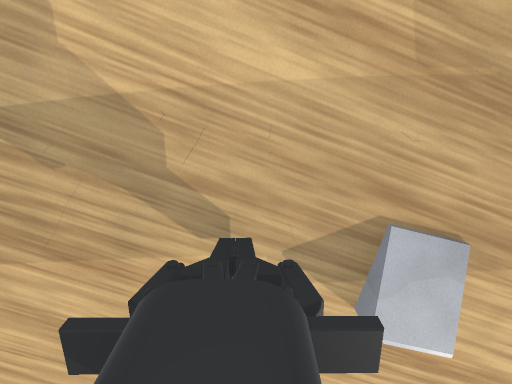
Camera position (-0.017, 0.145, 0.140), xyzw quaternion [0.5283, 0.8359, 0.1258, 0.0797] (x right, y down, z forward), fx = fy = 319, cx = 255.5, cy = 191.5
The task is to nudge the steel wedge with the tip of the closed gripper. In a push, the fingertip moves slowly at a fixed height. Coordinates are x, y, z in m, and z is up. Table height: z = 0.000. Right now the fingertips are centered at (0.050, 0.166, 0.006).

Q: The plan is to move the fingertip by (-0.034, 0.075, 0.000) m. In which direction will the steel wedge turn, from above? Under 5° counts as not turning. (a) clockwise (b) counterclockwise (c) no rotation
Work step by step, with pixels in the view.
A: The push goes from (235, 248) to (412, 252).
In the view, it goes mostly right.
The center of mass is at (411, 296).
The push's line passes above the center of mass.
Pushing right, above the center of mass, turns it clockwise.
Answer: a
